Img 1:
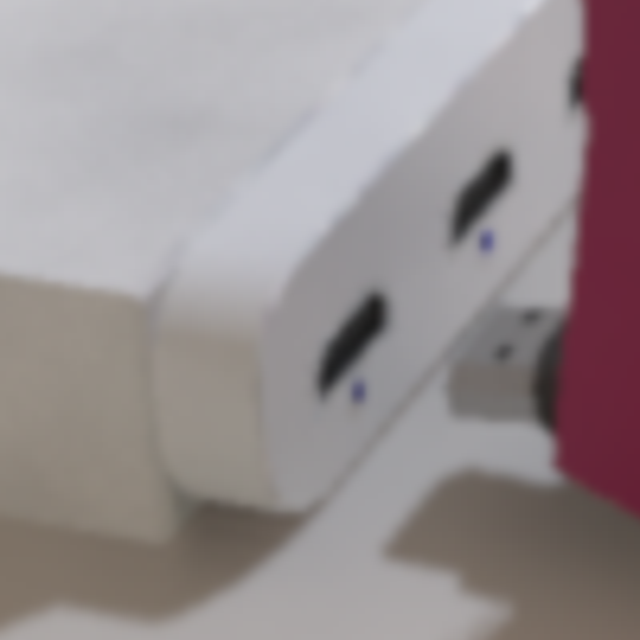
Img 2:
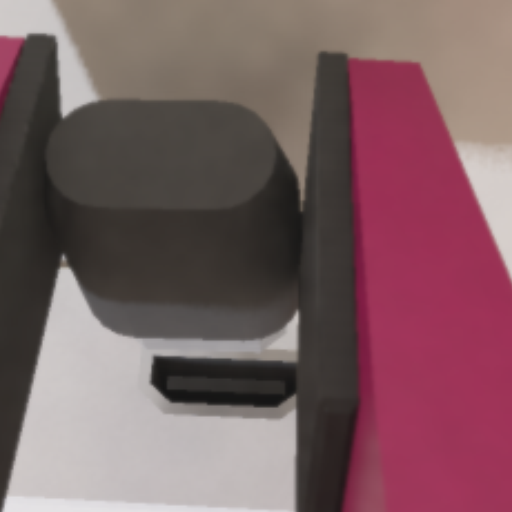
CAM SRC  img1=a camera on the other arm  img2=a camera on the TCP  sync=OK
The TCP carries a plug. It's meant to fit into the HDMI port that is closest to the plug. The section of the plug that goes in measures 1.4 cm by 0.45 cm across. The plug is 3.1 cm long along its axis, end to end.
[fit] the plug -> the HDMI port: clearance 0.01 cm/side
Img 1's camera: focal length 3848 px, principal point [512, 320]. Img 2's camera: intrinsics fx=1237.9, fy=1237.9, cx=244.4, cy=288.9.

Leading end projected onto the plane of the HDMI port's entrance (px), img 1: [356, 335]
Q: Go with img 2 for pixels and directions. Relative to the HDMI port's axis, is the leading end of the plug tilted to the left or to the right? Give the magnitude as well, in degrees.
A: Right, 1°
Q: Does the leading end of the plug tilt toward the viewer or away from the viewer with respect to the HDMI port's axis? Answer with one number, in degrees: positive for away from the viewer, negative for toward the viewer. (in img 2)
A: 6
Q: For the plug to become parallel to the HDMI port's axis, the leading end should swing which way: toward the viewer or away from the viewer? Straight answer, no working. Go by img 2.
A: Toward
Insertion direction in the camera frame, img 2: [0.06, 0.46, 0.88]
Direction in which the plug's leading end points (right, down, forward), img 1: [-0.90, -0.05, 0.43]
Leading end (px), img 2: [205, 326]
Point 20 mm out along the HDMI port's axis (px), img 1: [559, 373]
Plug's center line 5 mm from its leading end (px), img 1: [529, 358]
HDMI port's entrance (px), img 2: [225, 381]
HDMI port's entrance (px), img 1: [351, 340]
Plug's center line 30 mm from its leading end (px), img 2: [163, 164]
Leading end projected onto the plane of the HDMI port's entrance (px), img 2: [215, 381]
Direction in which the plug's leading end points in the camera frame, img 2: [0.06, 0.37, 0.93]
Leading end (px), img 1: [477, 354]
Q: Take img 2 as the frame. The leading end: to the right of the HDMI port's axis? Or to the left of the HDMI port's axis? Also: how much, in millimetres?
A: Left, 0.9 mm
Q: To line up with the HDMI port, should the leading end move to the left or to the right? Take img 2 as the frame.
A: Right
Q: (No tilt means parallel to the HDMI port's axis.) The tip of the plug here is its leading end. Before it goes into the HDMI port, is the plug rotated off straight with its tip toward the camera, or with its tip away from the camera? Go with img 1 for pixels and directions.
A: It's rotated with its tip away from the camera.
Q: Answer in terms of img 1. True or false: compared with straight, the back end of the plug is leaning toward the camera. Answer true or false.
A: true
